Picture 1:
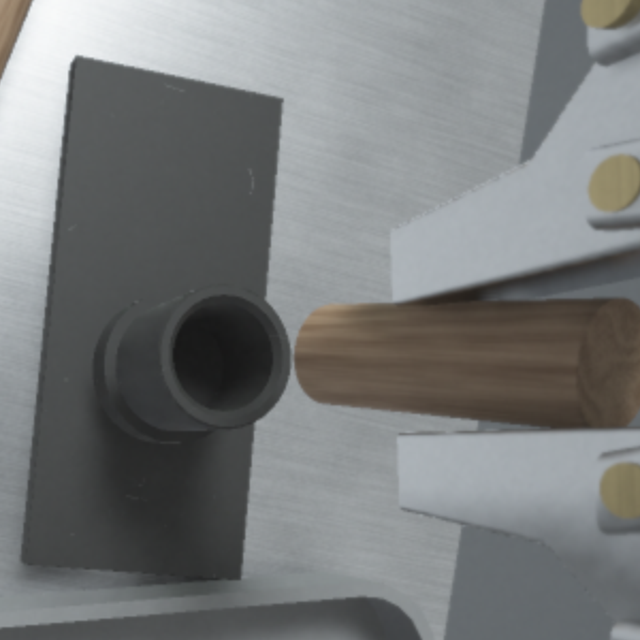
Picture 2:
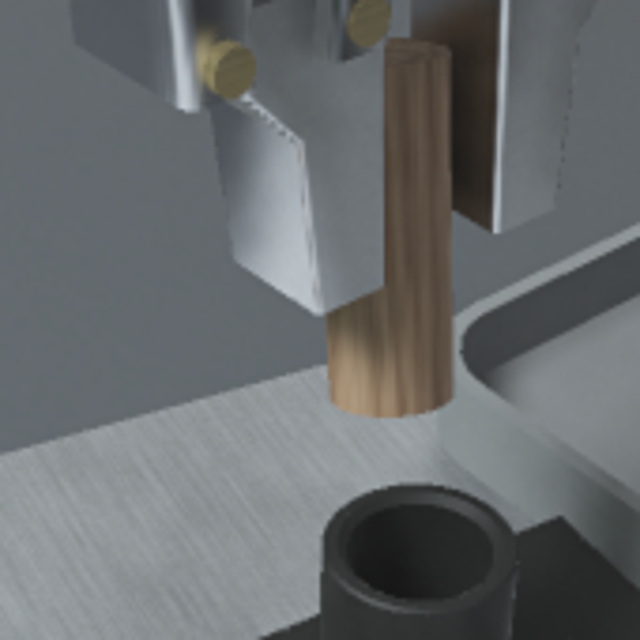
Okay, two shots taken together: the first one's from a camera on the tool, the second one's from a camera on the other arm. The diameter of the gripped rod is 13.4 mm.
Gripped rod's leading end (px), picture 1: (330, 354)
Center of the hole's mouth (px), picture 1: (226, 356)
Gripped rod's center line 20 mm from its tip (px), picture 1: (469, 360)
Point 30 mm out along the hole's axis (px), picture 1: (347, 329)
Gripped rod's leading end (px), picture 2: (391, 394)
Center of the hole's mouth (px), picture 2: (420, 544)
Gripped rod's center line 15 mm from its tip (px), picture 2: (387, 256)
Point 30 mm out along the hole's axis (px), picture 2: (434, 315)
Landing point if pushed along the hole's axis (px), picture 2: (386, 505)
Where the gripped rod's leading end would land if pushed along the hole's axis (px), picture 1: (271, 364)
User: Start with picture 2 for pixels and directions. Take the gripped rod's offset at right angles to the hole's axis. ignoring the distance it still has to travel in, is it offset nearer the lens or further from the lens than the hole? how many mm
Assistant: further from the lens, 6.3 mm
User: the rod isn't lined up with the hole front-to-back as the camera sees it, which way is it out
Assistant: back, away from the camera
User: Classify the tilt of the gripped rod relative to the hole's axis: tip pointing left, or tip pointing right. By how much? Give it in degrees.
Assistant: 4° right
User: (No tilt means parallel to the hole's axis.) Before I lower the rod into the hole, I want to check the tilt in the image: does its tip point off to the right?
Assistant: Yes
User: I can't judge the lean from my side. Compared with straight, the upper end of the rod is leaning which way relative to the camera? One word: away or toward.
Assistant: away
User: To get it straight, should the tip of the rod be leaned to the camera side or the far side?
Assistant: Lean it 16° to the far side.
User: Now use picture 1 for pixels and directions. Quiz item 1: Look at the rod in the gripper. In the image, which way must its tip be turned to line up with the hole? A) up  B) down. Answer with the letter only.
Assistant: B
